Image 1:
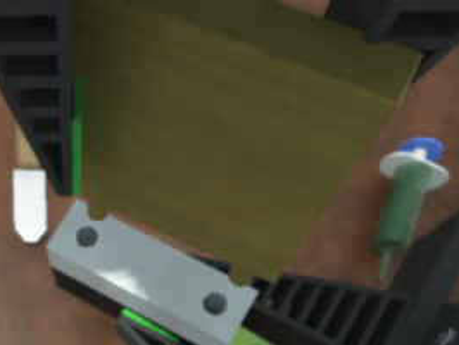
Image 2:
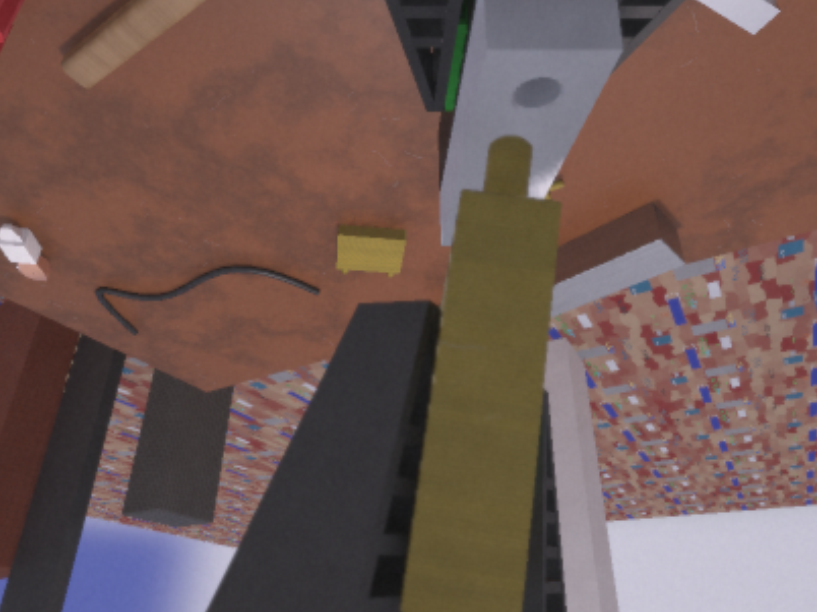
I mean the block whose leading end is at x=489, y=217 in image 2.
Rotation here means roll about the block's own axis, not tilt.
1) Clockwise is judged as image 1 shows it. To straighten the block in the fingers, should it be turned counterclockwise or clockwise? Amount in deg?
29.7 deg counterclockwise
